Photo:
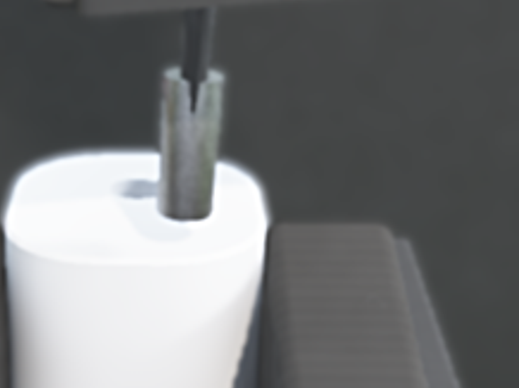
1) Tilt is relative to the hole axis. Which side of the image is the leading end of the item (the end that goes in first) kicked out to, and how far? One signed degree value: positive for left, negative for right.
3°
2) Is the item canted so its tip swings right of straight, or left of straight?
Left
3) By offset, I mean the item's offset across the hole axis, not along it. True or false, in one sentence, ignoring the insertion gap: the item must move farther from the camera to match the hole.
True, it must move farther from the camera.
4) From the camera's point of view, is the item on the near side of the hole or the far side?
The near side.
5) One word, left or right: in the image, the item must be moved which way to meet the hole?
left
